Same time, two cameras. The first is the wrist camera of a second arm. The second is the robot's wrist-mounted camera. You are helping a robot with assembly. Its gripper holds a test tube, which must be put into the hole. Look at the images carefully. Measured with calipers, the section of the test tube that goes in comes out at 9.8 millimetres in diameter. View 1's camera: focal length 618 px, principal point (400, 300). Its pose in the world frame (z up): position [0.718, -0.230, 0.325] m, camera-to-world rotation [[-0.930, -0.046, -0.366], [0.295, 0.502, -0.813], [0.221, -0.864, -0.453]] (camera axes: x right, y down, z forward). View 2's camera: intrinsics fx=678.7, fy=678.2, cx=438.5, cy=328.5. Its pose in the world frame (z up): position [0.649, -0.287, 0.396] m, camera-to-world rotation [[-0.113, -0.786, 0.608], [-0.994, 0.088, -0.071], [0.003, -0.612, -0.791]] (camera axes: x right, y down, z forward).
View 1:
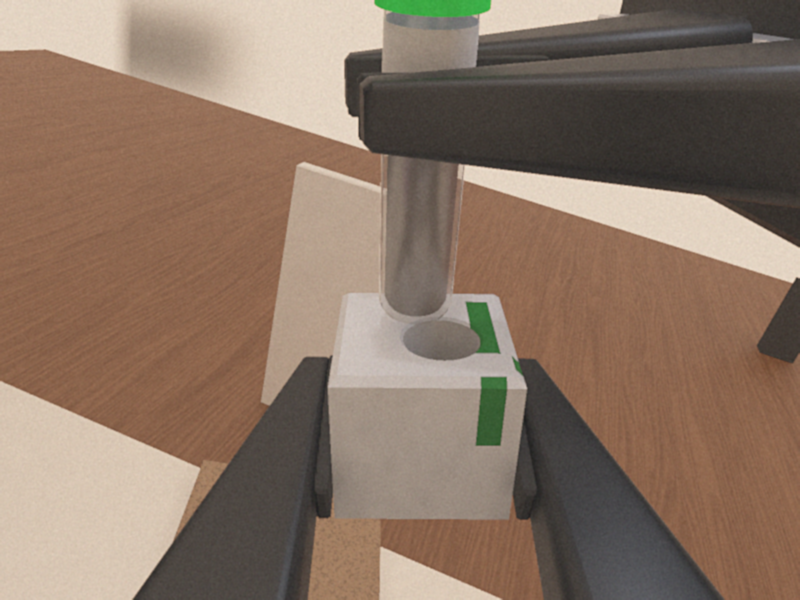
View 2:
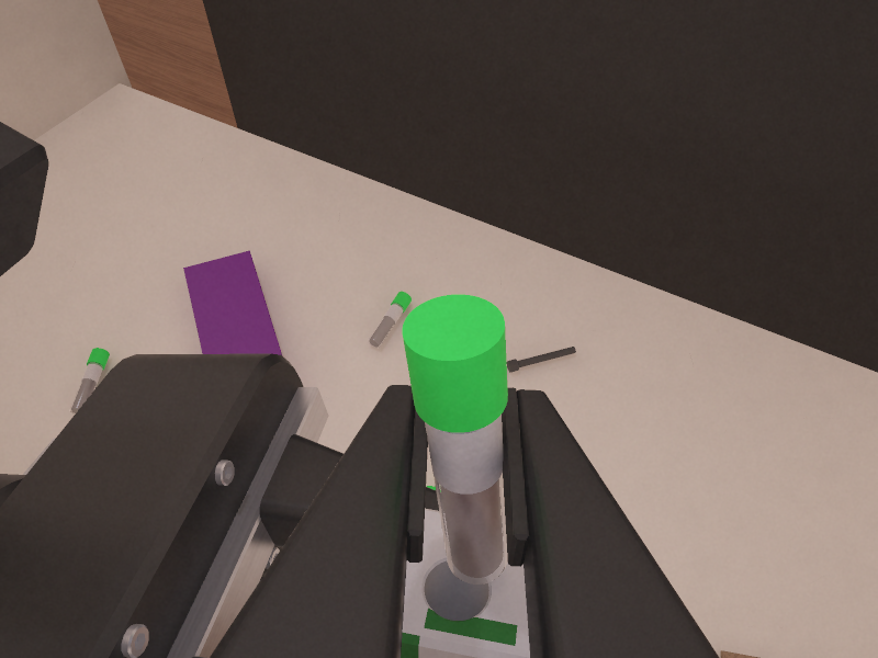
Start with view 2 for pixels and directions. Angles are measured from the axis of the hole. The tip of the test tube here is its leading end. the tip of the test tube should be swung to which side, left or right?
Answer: left

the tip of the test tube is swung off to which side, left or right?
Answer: right

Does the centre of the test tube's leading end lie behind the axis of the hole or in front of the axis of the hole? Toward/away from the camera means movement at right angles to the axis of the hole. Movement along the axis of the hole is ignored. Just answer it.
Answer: Behind

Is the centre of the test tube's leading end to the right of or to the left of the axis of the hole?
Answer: Right

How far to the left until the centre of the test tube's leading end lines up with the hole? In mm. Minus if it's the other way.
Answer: 2.8

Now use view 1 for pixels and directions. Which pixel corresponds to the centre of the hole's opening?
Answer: (441, 337)

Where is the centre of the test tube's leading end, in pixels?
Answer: (414, 304)

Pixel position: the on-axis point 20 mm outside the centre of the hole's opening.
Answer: (449, 194)

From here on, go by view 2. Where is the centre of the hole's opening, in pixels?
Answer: (456, 587)

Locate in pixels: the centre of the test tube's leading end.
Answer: (477, 559)

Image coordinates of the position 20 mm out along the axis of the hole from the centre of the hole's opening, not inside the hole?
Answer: (463, 515)

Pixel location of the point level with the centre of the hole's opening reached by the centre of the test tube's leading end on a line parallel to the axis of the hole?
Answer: (476, 570)

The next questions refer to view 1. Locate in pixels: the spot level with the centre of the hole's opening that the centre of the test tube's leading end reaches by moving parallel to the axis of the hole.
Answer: (414, 326)

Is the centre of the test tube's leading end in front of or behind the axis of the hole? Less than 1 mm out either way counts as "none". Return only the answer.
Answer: Behind
